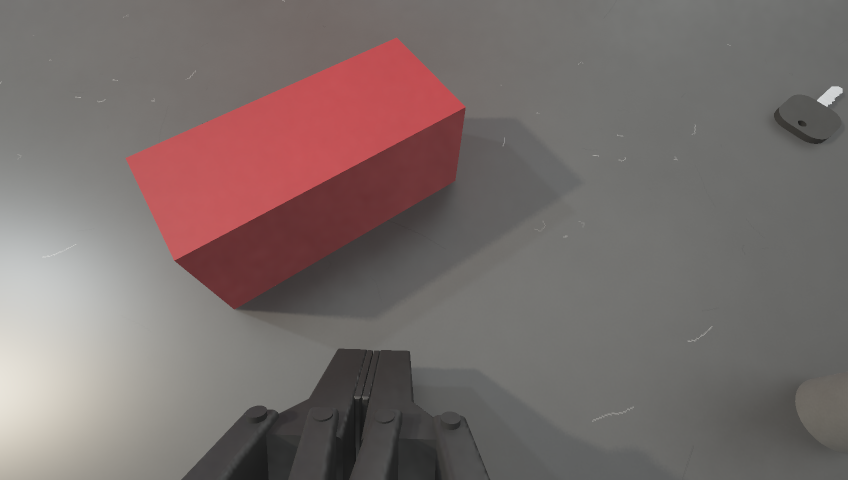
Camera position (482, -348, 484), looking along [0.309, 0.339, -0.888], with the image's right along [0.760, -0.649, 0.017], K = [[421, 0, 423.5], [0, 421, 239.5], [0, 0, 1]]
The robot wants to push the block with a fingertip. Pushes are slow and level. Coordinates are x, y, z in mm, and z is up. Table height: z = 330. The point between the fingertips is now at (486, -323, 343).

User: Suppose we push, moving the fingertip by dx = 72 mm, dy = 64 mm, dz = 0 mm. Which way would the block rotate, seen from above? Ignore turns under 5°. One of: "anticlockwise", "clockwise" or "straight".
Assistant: anticlockwise

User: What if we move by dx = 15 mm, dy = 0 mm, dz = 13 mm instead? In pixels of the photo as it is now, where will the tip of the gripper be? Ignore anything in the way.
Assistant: (409, 338)

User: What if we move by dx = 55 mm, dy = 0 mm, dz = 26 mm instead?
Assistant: (510, 244)
